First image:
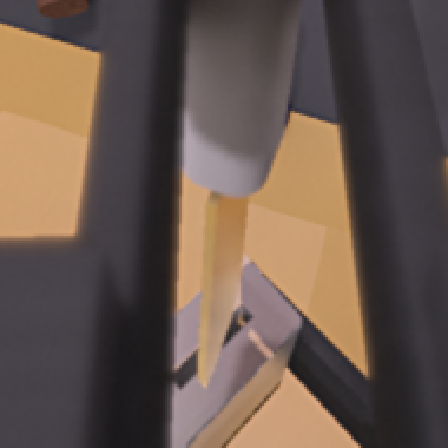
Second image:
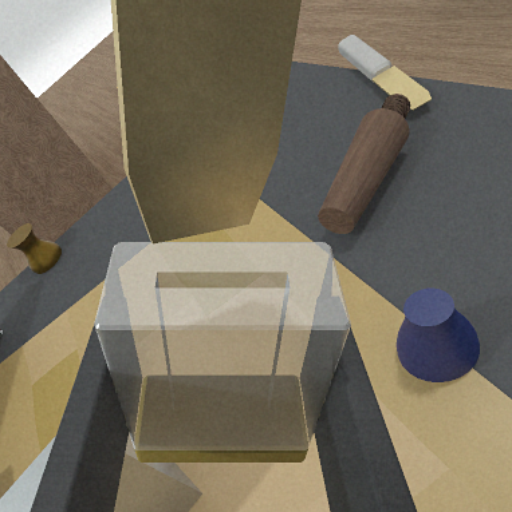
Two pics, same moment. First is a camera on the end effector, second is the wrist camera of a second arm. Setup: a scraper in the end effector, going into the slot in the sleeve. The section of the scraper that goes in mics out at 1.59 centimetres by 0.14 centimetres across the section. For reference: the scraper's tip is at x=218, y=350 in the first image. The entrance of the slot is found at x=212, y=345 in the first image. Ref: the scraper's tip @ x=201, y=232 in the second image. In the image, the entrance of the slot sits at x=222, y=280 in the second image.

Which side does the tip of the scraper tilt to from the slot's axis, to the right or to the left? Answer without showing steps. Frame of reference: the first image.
right
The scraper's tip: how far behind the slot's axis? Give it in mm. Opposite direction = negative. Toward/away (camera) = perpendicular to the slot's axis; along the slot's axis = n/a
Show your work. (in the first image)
The first image: tip at x=218, y=350, slot at x=212, y=345
The second image: tip at x=201, y=232, slot at x=222, y=280
Let g be the gap along the axis, d the offset away from the first image's camera, and s the offset to the right in the first image
s ≈ 1.1 mm
In the first image it looks -0.6 mm out along the axis: 0.3 g + 0.95 d - 0.01 s = -0.6
In the second image it looks 5.2 mm out along the axis: 0.73 g + 0.42 d - 0.53 s = 5.2
Solving: g = 10.1 mm, d = -3.8 mm
Answer: -3.8
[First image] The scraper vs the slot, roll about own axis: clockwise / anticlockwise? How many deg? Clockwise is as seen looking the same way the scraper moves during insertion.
anticlockwise, 27°
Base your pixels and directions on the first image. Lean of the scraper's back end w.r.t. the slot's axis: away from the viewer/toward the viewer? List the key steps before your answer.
Tip at x=218, y=350
50 mm back along its center line: x=232, y=170
If it were straight, that would be at x=241, y=214
The difference has a component of 43.6 px away from the viewer
At about 7.57 px/mm, that's 43.6 / 7.57 = 5.8 mm
Its back end leans asin(5.8 / 50) = 7° that way, so its tip points toward the viewer
Answer: away
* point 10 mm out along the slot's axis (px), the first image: x=215, y=325
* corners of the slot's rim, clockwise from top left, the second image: x=157, y=272, x=287, y=272, x=290, y=288, x=154, y=288
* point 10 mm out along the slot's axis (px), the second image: x=223, y=216
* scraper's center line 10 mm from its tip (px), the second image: x=206, y=140
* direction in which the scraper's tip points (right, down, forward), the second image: [-0.07, 0.74, 0.67]
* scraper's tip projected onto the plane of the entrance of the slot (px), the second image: x=204, y=297
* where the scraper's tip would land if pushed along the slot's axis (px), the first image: x=214, y=370
